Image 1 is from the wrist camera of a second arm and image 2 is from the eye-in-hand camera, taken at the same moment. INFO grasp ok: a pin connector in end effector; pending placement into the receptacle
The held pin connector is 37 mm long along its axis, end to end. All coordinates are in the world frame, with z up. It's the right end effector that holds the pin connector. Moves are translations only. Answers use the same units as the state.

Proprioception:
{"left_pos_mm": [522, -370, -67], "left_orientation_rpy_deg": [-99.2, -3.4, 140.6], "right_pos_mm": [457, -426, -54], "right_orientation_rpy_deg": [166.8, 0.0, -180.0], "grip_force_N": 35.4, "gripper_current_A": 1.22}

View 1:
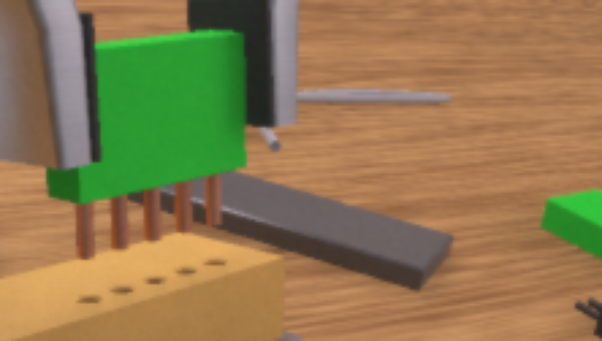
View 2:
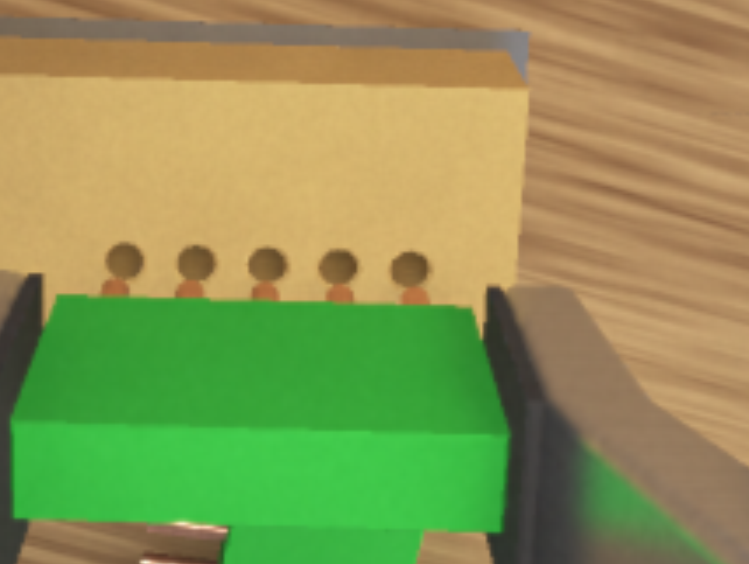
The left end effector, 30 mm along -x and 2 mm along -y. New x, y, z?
[492, -372, -67]
